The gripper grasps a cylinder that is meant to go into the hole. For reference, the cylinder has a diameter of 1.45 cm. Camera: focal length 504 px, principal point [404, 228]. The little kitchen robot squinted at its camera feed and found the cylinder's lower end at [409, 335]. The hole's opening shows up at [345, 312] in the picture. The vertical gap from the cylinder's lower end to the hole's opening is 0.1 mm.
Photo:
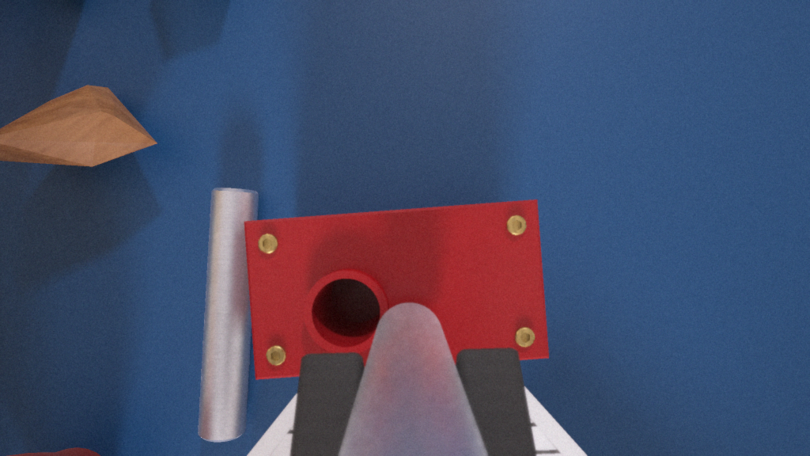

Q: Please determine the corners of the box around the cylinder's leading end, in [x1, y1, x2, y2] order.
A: [380, 306, 437, 363]
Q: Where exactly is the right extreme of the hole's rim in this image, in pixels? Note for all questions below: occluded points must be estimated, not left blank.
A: [380, 312]
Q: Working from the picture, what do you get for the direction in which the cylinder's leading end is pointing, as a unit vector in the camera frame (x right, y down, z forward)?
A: [0.00, 0.00, 1.00]
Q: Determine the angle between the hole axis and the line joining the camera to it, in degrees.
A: 11.6°
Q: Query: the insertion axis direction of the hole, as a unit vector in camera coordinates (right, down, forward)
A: [0.00, 0.00, 1.00]
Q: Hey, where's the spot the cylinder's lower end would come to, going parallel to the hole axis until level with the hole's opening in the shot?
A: [409, 335]
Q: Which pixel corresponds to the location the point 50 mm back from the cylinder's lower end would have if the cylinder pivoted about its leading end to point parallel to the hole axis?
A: [411, 423]
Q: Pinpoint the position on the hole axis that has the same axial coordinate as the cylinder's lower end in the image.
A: [345, 312]
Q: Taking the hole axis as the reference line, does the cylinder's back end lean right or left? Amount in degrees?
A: 0.0°
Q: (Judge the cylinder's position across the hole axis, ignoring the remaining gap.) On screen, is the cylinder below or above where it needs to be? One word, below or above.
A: below
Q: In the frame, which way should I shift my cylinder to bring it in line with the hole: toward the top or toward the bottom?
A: top
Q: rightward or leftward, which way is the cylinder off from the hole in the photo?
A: rightward
